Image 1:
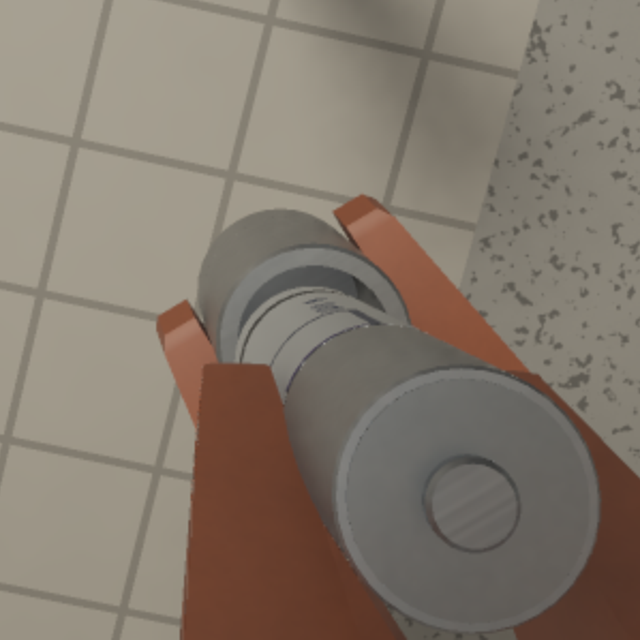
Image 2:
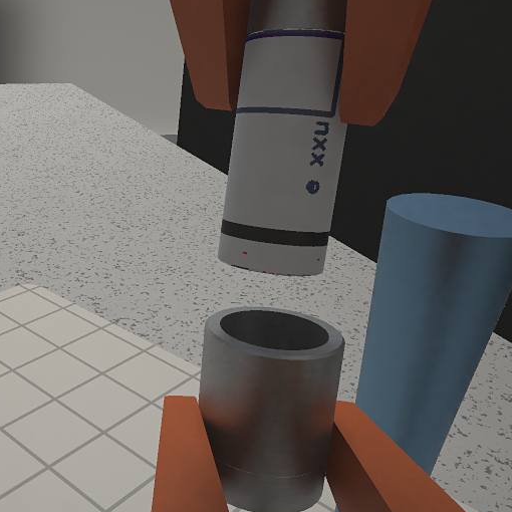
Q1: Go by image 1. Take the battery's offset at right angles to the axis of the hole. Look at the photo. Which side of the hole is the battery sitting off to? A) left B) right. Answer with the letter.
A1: A
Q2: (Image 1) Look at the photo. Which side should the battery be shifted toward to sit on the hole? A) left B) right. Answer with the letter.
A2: B
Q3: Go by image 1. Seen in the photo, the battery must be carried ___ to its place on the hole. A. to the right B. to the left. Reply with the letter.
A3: A
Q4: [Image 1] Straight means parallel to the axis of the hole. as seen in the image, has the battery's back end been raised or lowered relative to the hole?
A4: it's been raised.
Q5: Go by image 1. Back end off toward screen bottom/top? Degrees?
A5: Toward screen top, 7°
